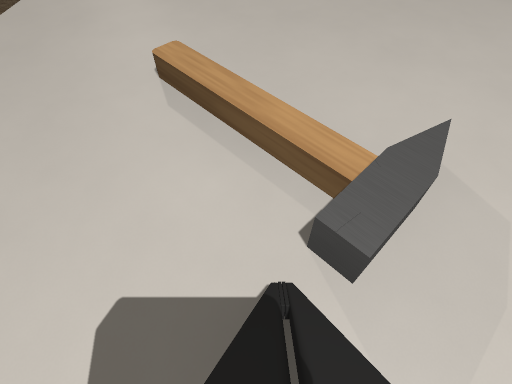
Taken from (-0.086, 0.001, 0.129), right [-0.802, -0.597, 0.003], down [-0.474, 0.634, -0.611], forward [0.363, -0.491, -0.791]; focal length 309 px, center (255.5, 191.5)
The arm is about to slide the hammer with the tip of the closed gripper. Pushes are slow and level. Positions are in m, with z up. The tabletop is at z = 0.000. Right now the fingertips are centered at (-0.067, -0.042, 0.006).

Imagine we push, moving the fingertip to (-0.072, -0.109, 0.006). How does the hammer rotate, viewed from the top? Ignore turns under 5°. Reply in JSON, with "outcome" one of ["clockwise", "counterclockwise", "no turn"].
{"outcome": "no turn"}

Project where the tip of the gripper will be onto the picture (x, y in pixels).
(363, 189)

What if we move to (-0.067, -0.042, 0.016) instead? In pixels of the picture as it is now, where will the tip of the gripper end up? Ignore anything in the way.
(283, 278)

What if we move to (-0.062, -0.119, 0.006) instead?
(352, 168)

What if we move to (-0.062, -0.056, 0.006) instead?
(288, 255)
